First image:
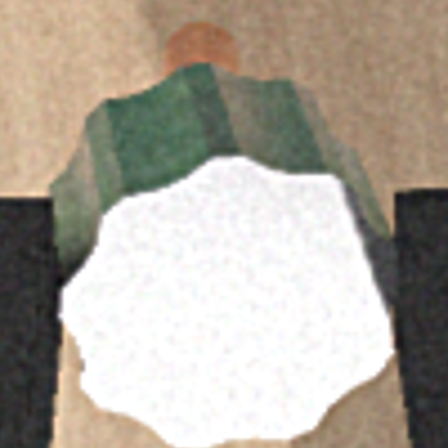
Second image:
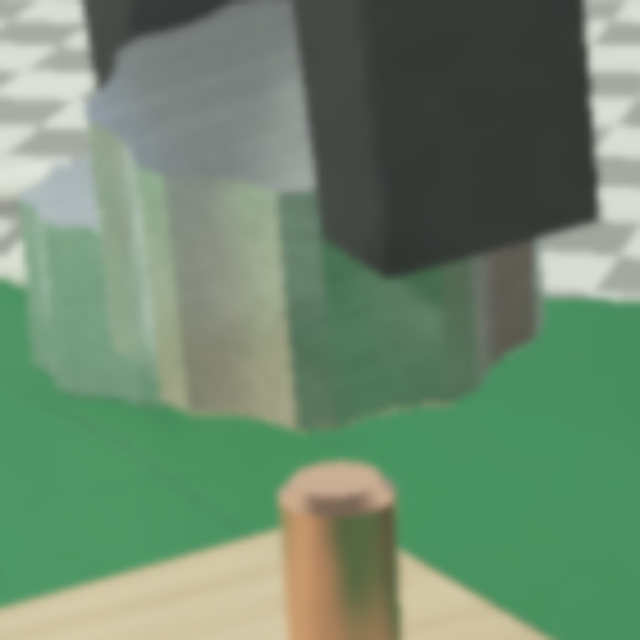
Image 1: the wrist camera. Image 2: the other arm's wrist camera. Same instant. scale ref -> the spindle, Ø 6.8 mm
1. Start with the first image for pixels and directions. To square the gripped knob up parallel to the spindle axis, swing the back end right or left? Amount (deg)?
Left, 8°
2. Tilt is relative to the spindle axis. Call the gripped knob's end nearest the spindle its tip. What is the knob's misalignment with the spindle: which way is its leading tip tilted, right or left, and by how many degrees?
Left, 8 degrees
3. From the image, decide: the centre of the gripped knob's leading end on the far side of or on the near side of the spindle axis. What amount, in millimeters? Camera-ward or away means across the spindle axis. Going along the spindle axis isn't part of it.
0 mm
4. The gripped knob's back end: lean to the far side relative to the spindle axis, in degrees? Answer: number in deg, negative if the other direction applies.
5
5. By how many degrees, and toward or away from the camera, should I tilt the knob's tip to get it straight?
5 degrees, away from the camera.
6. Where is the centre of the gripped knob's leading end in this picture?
(203, 202)
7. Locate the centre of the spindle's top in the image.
(202, 149)
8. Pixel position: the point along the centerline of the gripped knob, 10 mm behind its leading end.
(224, 273)
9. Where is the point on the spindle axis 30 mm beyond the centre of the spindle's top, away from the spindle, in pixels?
(203, 335)
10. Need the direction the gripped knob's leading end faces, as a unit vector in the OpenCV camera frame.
[-0.08, -0.44, 0.89]
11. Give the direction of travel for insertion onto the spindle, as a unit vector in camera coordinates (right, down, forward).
[0.07, -0.37, 0.93]
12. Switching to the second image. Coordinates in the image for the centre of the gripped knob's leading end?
(328, 320)
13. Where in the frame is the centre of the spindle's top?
(336, 479)
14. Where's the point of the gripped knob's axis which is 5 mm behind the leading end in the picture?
(322, 242)
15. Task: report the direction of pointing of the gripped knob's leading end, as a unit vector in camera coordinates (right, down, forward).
[0.05, 0.83, 0.55]
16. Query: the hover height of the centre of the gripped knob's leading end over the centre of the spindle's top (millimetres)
10 mm
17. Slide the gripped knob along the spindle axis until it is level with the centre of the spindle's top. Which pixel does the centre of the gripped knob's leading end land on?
(337, 479)
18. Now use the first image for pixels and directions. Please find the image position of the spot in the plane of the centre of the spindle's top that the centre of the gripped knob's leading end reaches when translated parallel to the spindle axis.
(203, 149)
